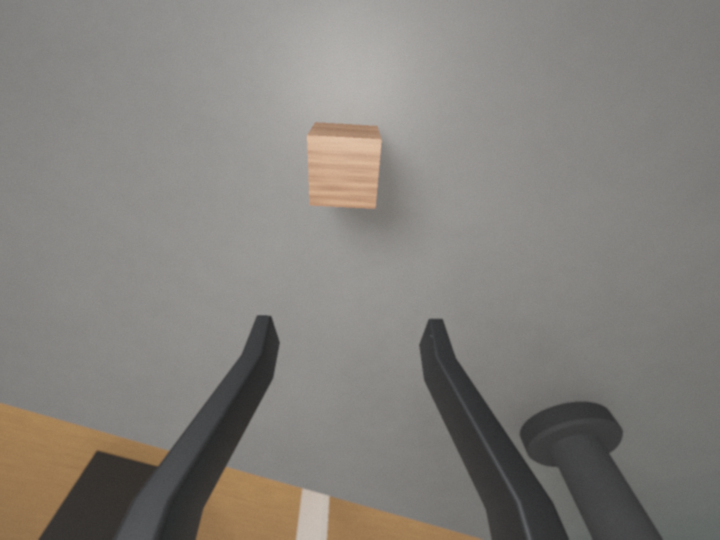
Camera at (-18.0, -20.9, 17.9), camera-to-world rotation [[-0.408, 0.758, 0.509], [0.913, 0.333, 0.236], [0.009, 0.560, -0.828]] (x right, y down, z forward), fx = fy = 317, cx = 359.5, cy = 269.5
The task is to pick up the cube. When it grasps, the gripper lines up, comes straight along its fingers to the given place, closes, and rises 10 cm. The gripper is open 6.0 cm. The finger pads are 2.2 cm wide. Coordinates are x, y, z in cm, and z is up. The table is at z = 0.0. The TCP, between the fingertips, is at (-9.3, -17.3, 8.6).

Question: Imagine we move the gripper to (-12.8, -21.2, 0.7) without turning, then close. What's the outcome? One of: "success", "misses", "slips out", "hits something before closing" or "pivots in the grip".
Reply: hits something before closing

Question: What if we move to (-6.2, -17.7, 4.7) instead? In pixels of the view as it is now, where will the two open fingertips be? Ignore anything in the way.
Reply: (268, 316) and (376, 318)

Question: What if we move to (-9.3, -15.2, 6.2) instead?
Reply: (328, 306) and (451, 308)

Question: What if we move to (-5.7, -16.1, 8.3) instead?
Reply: (281, 383) and (405, 384)

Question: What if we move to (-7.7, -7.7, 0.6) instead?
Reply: (425, 303) and (508, 304)
